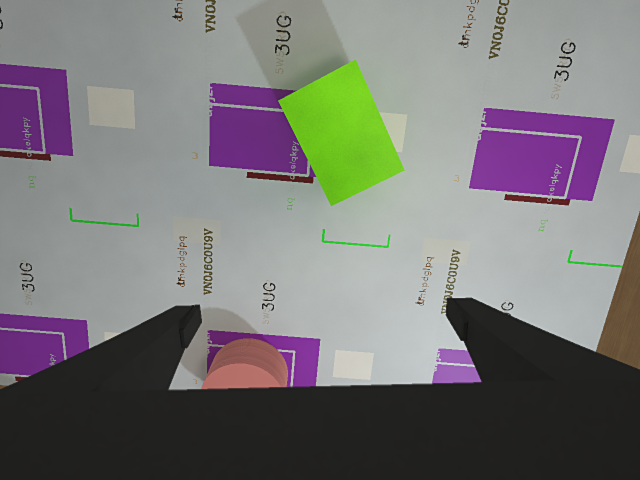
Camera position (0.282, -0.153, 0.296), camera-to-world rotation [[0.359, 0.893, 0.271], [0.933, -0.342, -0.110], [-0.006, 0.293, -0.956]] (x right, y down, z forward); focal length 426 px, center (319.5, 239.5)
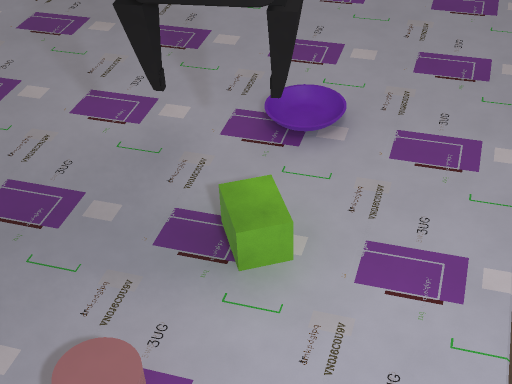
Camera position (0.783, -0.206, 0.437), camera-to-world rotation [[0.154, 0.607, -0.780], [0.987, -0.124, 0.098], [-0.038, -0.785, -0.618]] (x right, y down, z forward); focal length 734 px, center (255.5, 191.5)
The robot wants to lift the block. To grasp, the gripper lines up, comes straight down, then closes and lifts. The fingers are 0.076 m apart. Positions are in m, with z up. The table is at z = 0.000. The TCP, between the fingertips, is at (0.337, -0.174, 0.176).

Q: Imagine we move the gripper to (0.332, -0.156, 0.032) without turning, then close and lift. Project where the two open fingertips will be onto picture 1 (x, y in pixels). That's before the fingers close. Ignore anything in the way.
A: (285, 191) and (406, 187)

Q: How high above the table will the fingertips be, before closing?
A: 0.032 m

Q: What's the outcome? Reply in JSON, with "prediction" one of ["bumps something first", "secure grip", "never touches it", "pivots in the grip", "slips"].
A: {"prediction": "slips"}
